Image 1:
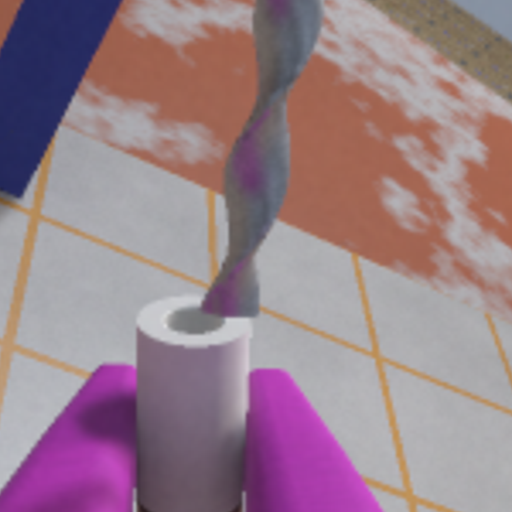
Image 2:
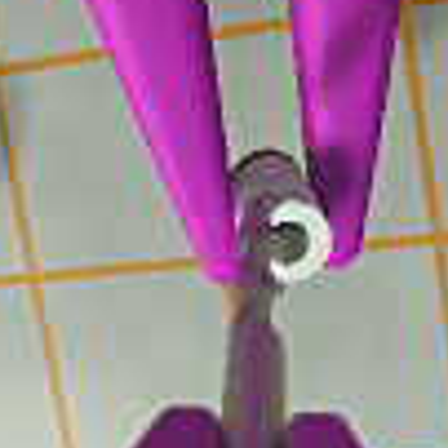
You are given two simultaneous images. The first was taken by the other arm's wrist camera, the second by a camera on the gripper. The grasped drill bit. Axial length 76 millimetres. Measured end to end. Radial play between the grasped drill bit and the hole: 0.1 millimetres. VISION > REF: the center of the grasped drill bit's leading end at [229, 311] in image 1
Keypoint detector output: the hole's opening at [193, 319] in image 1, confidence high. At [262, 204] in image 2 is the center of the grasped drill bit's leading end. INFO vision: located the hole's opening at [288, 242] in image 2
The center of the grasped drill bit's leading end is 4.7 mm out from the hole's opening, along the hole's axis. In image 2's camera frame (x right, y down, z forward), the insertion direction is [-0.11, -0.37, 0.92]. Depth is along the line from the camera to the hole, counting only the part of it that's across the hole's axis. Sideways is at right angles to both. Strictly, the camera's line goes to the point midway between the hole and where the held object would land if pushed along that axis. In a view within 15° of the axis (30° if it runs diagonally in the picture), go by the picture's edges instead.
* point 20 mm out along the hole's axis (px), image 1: [198, 122]
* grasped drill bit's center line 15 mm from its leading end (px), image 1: [260, 155]
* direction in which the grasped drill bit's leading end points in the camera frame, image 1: [-0.16, 0.90, 0.40]
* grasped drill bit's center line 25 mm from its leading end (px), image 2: [258, 280]
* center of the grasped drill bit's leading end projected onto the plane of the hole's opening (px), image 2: [257, 192]
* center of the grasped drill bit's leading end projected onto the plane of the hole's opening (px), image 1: [227, 357]
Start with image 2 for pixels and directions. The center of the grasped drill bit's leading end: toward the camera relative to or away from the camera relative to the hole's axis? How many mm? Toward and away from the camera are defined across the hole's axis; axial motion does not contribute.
toward, 8.1 mm
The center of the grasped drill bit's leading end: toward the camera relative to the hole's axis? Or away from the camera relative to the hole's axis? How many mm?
toward, 8.1 mm
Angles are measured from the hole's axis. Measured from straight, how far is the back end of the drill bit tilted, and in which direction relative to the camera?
3°, toward the camera
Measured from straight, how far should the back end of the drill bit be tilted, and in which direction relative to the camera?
3°, away from the camera
